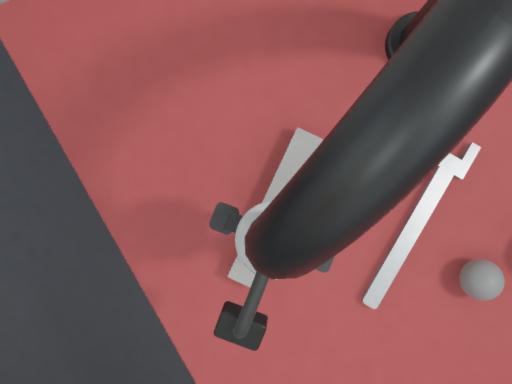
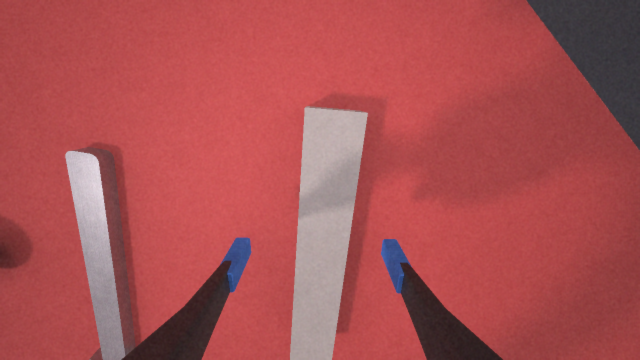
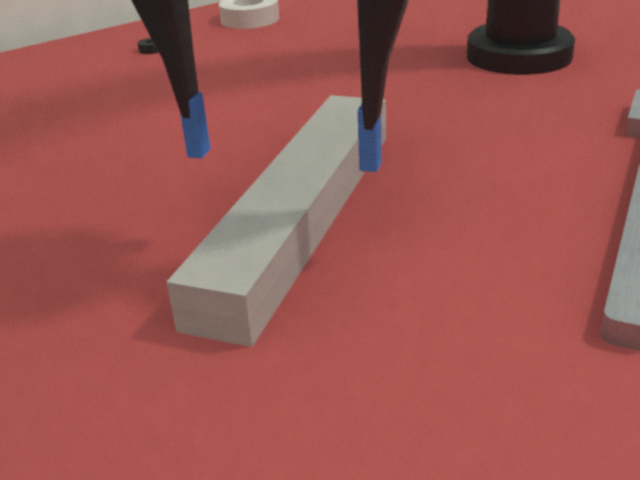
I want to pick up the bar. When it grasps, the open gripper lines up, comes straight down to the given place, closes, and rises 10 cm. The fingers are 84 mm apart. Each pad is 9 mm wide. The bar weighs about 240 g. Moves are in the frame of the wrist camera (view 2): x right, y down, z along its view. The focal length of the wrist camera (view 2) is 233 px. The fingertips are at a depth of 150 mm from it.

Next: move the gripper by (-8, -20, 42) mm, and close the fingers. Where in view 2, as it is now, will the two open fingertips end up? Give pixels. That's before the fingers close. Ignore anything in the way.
(255, 207) and (358, 208)

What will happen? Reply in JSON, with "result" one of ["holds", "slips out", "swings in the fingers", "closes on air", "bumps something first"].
{"result": "holds"}
